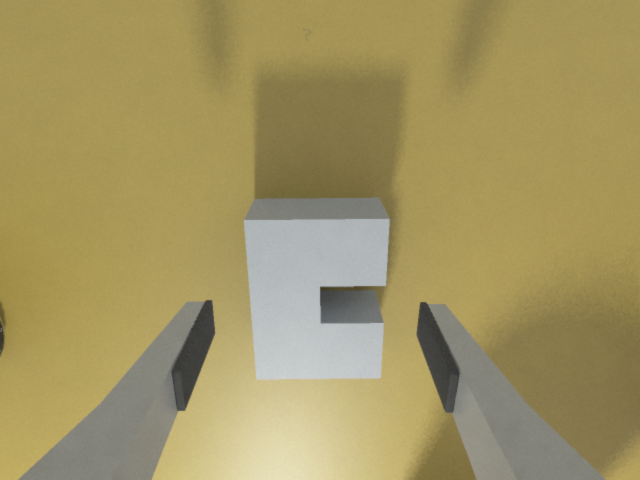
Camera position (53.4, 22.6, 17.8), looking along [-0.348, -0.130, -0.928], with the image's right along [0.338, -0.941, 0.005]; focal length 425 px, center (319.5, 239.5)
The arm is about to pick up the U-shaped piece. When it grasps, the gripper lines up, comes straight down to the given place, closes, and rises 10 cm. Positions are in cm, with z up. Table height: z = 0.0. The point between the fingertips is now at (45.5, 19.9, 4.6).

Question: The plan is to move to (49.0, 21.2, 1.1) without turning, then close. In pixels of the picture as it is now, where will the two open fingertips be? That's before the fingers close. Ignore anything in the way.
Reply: (222, 190) and (404, 192)

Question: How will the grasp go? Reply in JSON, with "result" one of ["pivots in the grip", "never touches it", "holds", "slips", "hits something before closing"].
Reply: {"result": "slips"}

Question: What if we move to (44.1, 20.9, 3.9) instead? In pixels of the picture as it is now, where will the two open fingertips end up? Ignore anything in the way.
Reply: (183, 329) and (375, 331)

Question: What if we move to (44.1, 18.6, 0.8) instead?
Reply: (252, 305) and (413, 306)

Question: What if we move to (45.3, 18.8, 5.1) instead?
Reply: (237, 336) and (444, 338)

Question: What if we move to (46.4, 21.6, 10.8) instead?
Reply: (78, 416) and (426, 419)

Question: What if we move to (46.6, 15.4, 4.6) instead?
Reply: (339, 327) and (540, 328)

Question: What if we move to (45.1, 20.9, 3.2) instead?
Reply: (195, 297) and (383, 299)

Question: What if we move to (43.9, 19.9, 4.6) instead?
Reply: (203, 350) and (400, 352)
